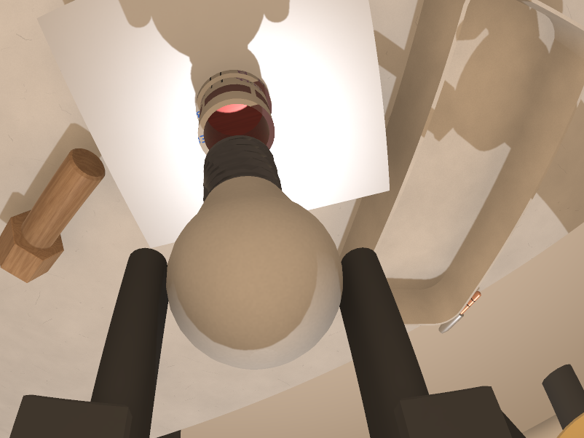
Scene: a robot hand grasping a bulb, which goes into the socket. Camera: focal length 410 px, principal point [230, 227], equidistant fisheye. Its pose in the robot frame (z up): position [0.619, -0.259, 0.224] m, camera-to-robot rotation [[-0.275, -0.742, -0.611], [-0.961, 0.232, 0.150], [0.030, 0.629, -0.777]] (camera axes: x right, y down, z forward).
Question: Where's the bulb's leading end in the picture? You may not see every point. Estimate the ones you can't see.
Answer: [238, 164]
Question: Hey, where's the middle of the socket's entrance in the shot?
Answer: [236, 134]
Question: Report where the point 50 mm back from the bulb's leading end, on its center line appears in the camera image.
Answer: [252, 267]
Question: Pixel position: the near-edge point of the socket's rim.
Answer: [233, 104]
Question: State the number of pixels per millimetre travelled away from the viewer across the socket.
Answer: 2.2
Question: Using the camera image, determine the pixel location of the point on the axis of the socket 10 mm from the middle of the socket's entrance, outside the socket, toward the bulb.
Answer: [237, 145]
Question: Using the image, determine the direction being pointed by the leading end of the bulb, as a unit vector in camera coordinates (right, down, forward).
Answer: [-0.06, -0.67, 0.74]
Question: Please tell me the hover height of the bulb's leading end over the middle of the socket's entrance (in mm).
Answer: 21.8 mm
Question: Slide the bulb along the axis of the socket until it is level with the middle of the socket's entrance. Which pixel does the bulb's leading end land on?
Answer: [236, 137]
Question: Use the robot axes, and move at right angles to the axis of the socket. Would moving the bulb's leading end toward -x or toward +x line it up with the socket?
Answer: +x
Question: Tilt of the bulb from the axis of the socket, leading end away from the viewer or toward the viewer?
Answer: Toward
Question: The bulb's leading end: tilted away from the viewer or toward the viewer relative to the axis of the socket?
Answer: Toward
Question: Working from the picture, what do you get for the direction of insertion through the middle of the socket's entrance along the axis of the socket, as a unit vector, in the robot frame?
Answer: [0.00, 0.00, -1.00]
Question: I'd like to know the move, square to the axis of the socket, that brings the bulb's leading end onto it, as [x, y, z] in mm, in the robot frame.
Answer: [1.4, -0.5, 0.0]
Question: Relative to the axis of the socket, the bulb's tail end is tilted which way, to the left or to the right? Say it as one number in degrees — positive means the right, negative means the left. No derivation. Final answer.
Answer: +1
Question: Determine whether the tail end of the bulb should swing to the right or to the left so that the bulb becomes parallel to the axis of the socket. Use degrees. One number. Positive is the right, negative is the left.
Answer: -1
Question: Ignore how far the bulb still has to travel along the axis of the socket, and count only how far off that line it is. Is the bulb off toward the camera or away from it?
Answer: away
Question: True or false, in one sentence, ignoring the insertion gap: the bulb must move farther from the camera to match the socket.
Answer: False, it must not move farther from the camera.
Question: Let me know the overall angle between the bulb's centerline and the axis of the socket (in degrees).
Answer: 4°
